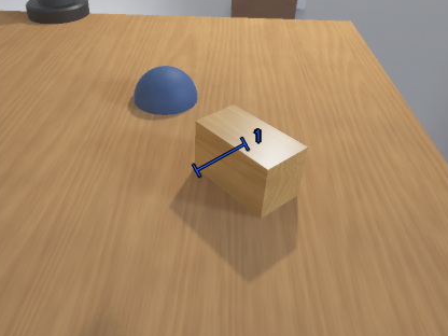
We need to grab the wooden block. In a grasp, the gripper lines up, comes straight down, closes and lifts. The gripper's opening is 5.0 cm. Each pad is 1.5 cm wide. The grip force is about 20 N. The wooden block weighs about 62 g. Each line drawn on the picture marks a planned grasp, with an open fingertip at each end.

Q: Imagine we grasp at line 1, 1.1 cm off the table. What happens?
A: It's held firmly, and lifts cleanly.
